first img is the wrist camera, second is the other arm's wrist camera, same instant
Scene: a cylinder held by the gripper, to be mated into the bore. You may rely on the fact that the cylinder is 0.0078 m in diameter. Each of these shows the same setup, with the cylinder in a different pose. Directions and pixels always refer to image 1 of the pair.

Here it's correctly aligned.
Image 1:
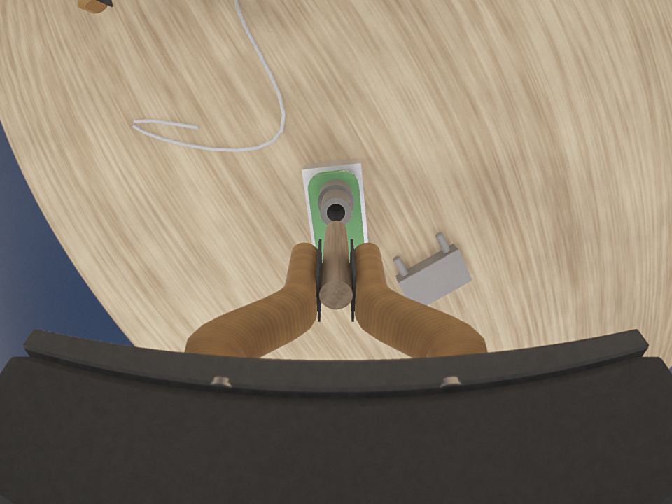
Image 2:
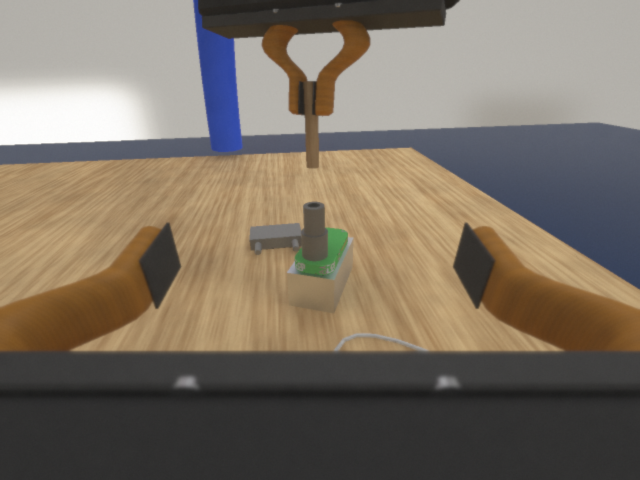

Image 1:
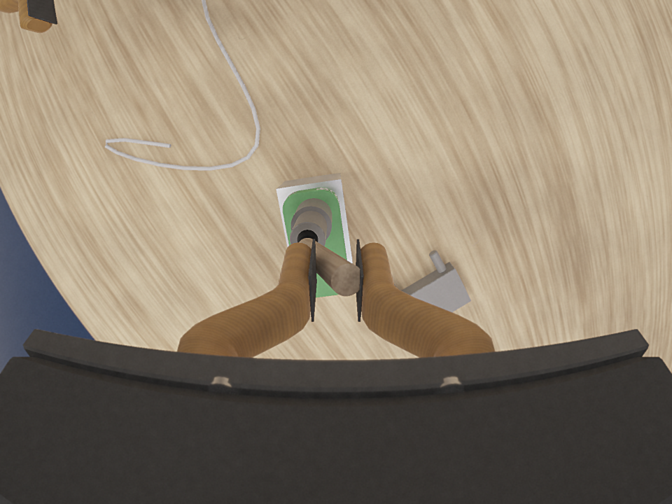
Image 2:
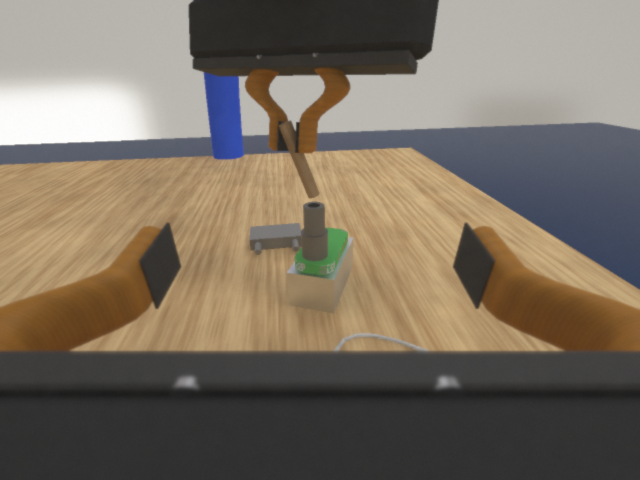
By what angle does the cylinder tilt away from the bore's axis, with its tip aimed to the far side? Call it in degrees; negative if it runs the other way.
+14
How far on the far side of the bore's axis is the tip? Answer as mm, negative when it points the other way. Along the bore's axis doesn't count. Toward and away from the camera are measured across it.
+1.1

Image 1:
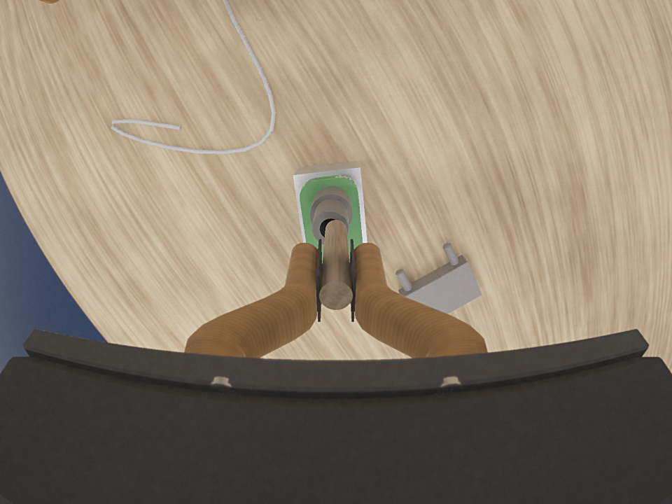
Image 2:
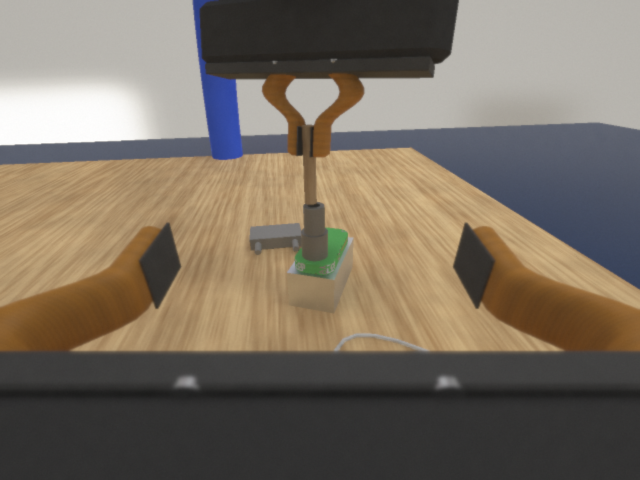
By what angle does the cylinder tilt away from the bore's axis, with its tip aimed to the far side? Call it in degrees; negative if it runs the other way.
0
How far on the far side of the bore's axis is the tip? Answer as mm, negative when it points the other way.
-0.2
